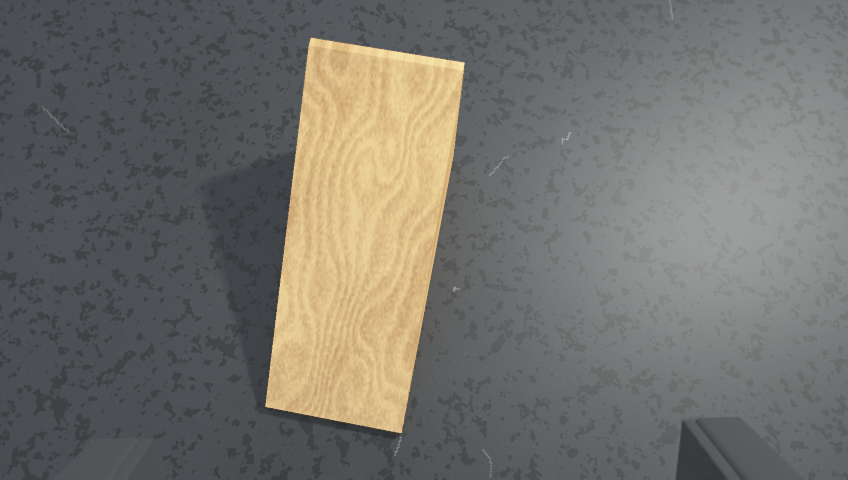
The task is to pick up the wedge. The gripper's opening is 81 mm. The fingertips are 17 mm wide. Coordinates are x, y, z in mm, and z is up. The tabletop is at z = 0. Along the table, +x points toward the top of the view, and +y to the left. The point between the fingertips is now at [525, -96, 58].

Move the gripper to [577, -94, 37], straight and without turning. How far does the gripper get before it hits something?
All the way
